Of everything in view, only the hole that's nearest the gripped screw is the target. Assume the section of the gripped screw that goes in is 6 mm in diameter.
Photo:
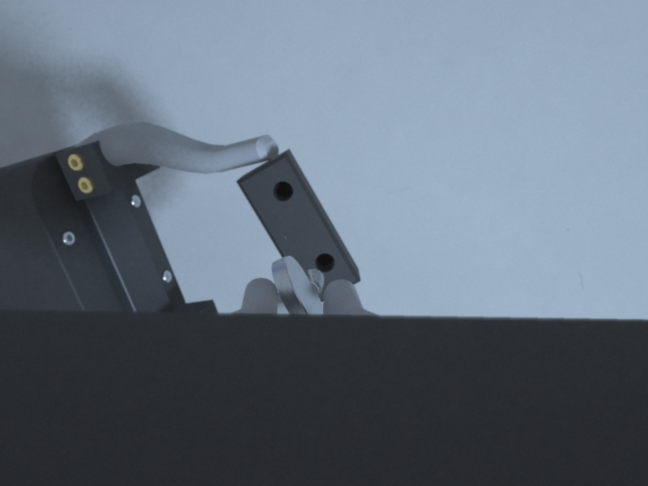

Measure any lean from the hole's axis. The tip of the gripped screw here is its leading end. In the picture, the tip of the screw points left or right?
right
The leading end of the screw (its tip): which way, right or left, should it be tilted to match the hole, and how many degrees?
Left, 5.0°
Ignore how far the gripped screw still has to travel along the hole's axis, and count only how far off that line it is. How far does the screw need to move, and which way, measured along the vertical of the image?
4 mm toward the bottom
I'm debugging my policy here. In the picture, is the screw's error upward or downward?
Upward
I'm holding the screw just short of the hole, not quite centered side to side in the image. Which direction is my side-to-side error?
Leftward.
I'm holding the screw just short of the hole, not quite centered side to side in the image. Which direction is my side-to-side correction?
Rightward.
